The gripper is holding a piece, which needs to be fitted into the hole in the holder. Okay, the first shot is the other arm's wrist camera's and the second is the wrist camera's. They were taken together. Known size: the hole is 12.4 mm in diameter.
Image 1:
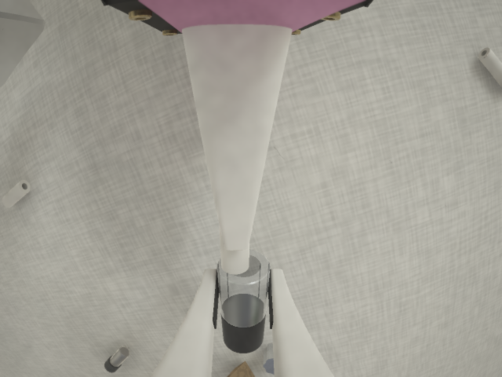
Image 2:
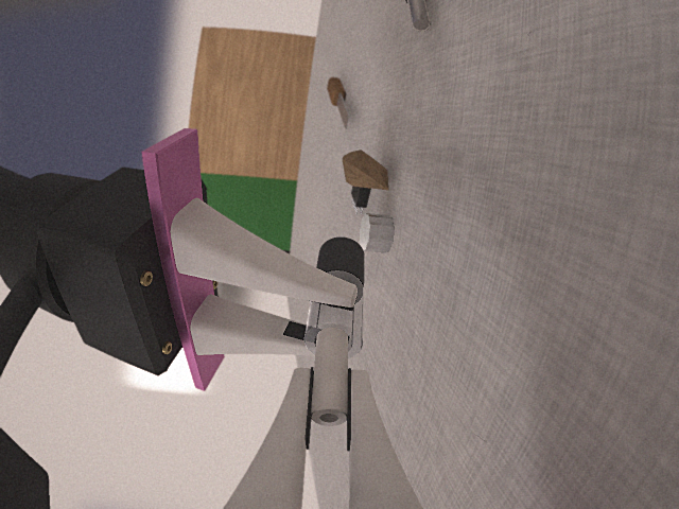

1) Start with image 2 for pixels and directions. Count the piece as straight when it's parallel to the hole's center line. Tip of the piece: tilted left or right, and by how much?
Left by 2.5°

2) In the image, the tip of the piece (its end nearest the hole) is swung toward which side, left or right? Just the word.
left

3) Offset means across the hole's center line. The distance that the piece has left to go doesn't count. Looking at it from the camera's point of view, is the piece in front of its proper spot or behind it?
front
